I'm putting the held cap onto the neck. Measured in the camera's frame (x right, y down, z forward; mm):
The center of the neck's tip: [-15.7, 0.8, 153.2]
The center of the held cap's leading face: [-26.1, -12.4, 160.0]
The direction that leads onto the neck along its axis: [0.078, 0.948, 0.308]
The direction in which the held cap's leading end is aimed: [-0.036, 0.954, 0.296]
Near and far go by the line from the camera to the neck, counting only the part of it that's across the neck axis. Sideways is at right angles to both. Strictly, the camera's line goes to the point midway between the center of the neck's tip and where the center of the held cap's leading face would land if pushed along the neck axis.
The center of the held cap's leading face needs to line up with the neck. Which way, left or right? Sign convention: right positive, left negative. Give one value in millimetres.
7.7
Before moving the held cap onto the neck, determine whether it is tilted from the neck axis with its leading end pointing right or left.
Left
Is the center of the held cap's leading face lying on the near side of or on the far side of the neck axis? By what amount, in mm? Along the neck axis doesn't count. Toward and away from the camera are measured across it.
Far side, 12.0 mm
